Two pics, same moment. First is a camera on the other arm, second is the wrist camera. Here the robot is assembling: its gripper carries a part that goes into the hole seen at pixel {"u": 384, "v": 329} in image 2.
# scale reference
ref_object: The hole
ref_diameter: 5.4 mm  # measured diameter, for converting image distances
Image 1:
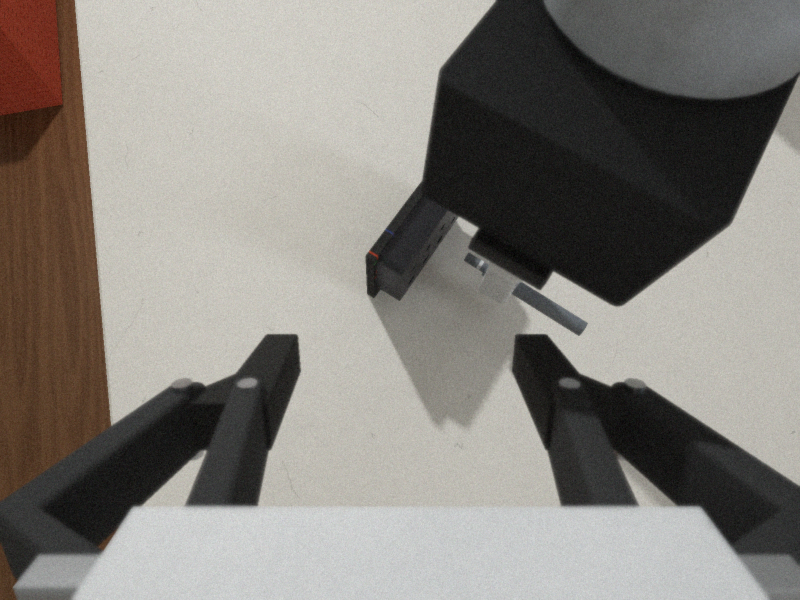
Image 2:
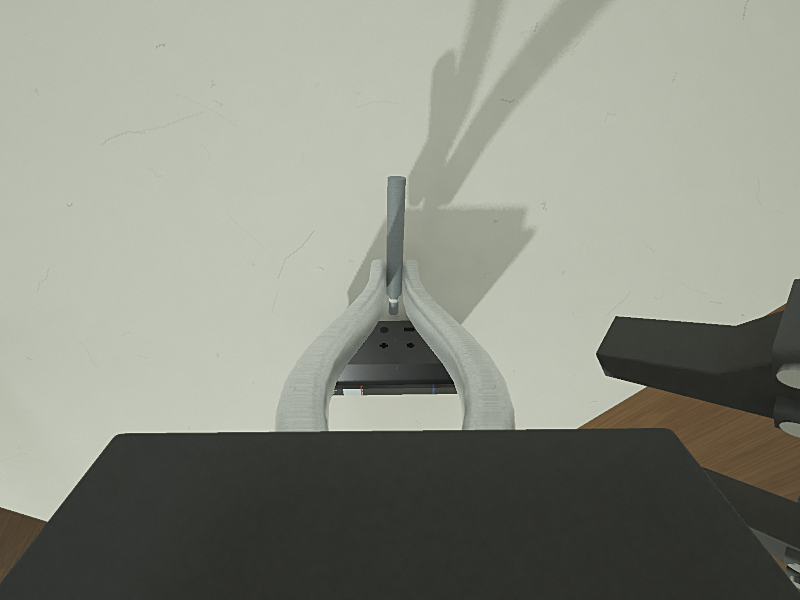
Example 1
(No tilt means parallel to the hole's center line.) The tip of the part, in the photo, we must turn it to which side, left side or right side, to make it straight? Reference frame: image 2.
right
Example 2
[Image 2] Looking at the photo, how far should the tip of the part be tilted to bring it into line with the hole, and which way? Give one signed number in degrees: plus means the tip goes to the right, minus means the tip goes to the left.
2°
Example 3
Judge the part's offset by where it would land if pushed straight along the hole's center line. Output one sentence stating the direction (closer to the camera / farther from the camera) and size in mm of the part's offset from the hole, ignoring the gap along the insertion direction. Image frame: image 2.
The part is 9.2 mm closer to the camera.
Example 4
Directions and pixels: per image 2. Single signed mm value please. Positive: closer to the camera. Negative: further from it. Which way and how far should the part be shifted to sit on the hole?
-9.2
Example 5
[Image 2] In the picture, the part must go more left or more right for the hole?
More left
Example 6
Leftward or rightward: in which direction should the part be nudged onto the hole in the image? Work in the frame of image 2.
Leftward
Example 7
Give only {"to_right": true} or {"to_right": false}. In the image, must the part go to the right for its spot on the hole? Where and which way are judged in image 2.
{"to_right": false}
